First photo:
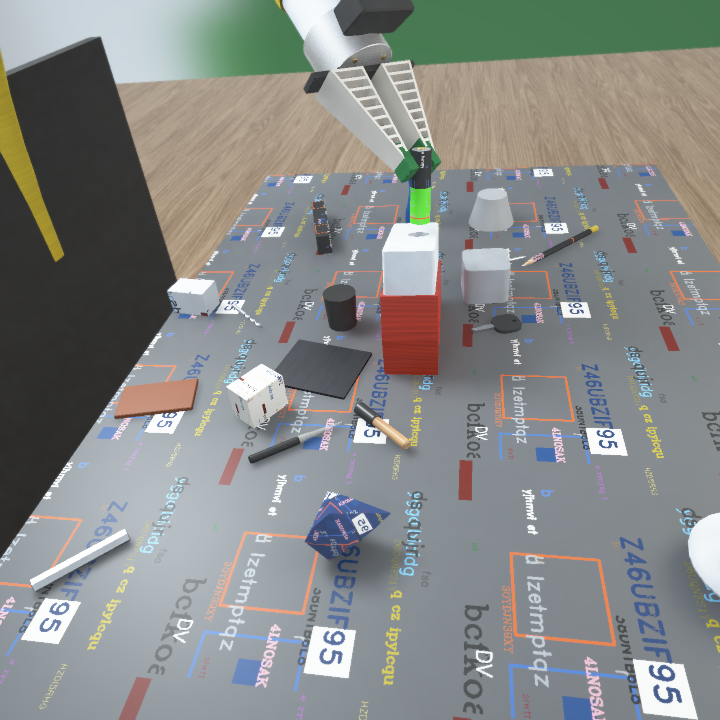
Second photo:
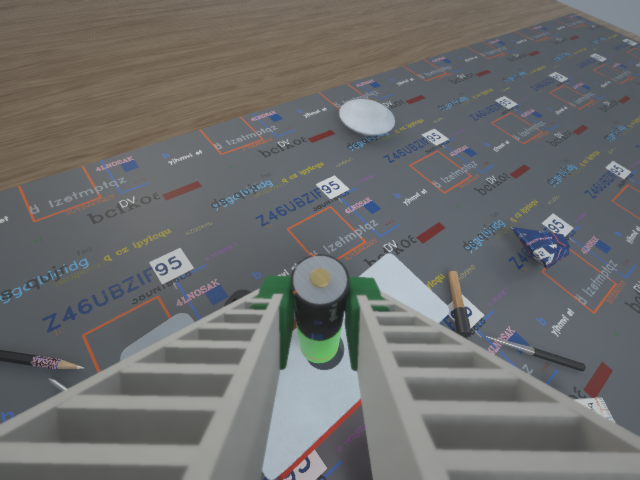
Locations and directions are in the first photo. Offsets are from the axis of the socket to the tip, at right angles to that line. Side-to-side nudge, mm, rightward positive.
-1.7 mm

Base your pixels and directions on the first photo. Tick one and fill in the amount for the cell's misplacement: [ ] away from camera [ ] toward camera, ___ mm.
Away from camera, 1.0 mm

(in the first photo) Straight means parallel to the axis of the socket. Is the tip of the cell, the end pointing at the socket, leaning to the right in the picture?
No

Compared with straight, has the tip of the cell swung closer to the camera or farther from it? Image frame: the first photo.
farther
